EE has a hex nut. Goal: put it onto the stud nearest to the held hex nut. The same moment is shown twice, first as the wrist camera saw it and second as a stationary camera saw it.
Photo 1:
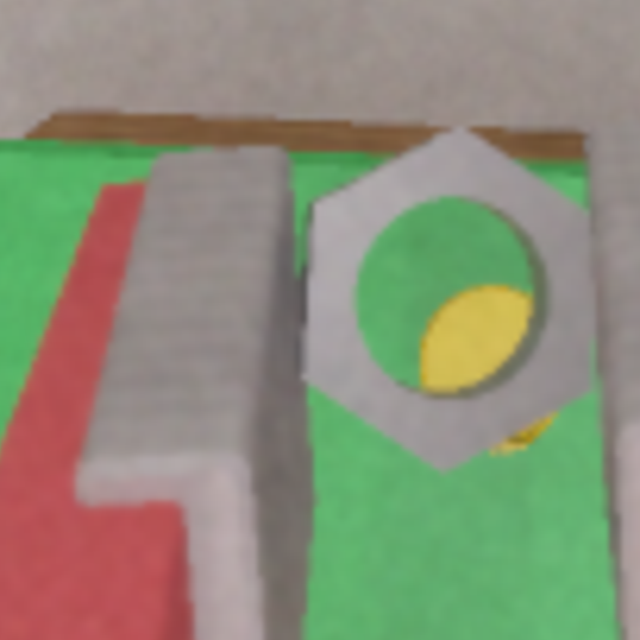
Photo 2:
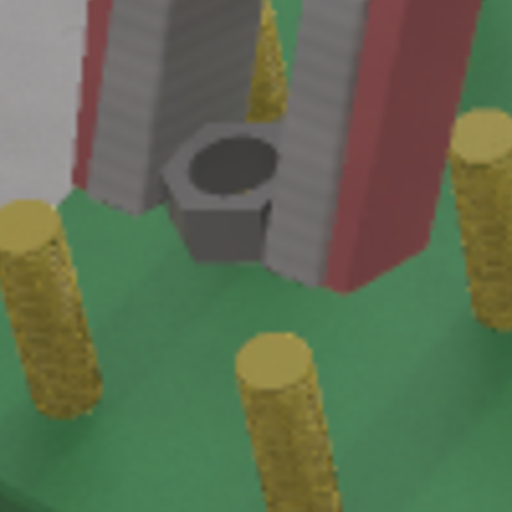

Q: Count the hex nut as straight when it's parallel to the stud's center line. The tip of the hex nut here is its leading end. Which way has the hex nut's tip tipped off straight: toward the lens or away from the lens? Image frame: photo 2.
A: Toward the lens, by 9.3°.
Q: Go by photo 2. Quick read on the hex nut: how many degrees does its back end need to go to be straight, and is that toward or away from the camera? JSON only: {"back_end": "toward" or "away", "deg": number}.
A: {"back_end": "toward", "deg": 9.3}
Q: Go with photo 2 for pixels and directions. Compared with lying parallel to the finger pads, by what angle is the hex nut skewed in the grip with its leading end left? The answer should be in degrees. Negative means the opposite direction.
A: -6.6
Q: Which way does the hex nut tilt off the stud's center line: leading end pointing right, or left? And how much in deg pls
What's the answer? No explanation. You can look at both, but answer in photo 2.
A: Right, 0.5 deg
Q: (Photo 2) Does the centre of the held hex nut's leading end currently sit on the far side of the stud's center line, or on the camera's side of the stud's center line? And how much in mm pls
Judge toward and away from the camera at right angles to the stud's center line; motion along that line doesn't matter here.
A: Camera's side, 2.5 mm
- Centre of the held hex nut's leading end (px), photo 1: (439, 292)
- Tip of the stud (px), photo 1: (491, 359)
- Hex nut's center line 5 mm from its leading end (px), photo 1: (449, 296)
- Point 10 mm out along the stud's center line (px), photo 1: (487, 347)
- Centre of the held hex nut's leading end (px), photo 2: (245, 219)
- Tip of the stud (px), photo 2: (273, 360)
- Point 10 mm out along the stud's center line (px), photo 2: (259, 297)
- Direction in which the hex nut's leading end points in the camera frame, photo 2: [0.11, 0.76, 0.64]
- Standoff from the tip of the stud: 24.7 mm
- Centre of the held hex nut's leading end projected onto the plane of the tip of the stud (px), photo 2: (279, 379)
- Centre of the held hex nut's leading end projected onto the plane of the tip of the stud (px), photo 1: (454, 328)
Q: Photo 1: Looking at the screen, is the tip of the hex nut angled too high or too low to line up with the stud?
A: Too high
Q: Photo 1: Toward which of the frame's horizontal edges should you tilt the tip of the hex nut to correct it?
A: Toward the bottom edge
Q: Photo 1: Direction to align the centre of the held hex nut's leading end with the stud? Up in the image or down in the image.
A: Down
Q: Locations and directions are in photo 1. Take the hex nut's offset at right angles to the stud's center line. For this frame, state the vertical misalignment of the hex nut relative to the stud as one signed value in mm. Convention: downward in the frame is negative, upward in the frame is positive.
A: +1.6 mm
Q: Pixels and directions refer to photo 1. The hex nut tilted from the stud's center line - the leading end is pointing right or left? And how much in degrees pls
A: Left, 7.0 deg
